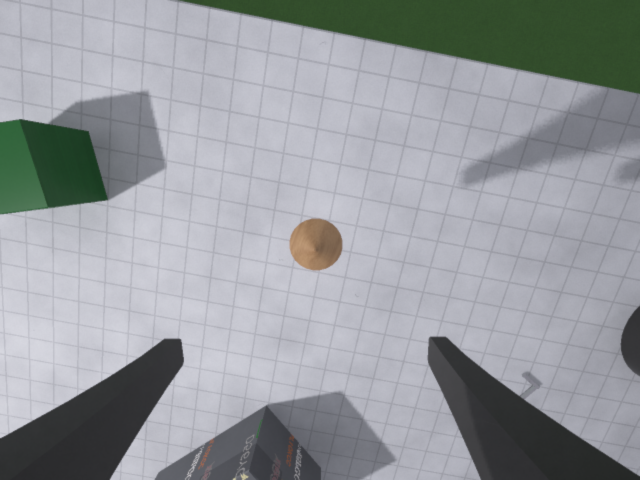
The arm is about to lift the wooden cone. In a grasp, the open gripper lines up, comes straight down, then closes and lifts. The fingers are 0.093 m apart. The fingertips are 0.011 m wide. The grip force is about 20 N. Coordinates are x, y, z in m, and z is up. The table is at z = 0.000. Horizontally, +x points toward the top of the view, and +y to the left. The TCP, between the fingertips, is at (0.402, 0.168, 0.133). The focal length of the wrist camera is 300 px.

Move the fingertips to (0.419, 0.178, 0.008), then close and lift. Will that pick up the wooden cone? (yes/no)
no

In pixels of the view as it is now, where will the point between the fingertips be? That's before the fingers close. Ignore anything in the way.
(303, 237)
